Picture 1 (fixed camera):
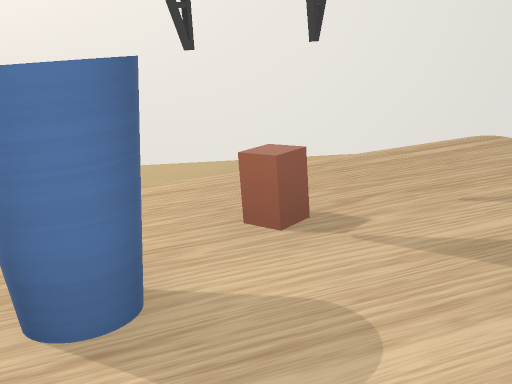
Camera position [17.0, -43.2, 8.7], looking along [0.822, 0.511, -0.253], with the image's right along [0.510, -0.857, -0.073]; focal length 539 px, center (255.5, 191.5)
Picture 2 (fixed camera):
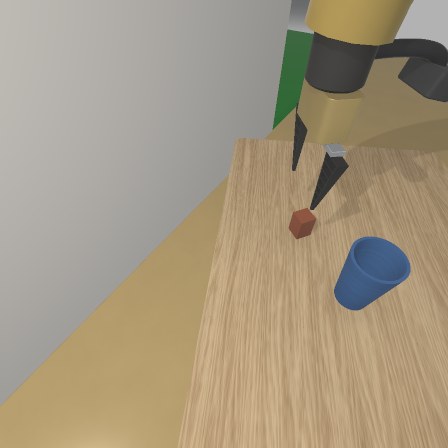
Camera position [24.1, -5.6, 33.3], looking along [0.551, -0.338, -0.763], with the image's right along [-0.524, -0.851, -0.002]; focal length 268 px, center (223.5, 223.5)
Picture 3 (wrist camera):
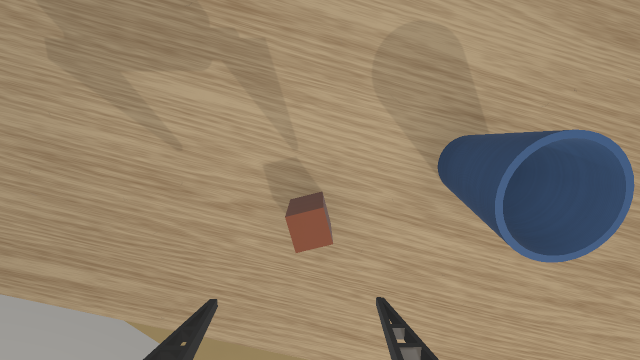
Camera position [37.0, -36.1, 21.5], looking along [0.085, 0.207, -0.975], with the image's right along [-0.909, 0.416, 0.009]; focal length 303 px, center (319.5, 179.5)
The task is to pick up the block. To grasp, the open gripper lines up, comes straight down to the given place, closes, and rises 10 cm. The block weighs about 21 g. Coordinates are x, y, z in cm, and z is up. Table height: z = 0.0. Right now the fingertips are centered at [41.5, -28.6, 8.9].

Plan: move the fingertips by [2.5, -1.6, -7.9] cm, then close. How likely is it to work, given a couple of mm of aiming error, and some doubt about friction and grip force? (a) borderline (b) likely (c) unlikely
c

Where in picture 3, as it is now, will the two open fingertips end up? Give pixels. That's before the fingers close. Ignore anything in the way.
[211, 229] and [314, 228]

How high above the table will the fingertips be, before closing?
1.0 cm
